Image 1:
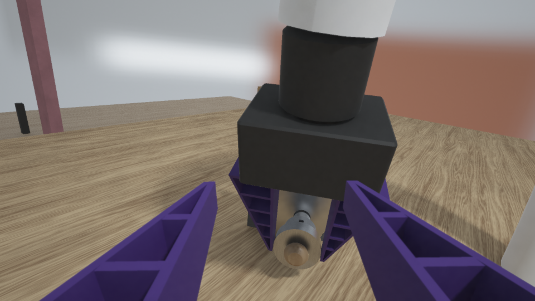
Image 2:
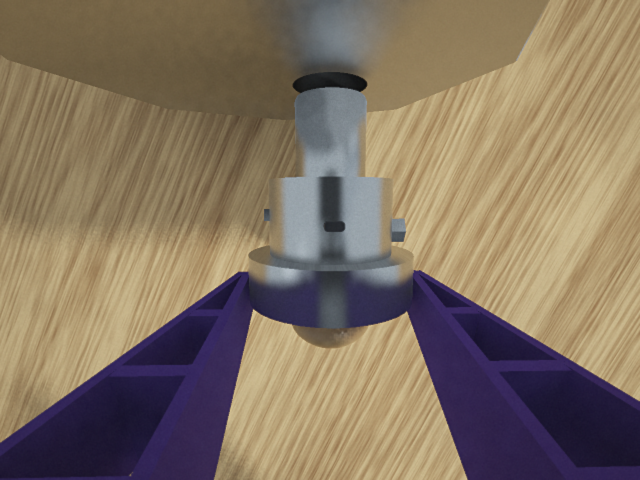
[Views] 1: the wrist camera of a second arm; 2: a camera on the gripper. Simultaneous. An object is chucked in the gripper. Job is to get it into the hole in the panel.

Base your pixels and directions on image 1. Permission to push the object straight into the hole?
Yes. It's lined up and straight, so guide it straight in.
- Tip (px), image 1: [301, 219]
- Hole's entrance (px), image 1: [301, 217]
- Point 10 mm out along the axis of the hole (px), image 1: [301, 222]
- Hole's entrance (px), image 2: [329, 86]
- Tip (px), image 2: [330, 99]
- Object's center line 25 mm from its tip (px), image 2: [330, 202]
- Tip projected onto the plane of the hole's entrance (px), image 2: [330, 86]
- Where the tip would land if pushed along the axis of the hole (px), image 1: [302, 217]
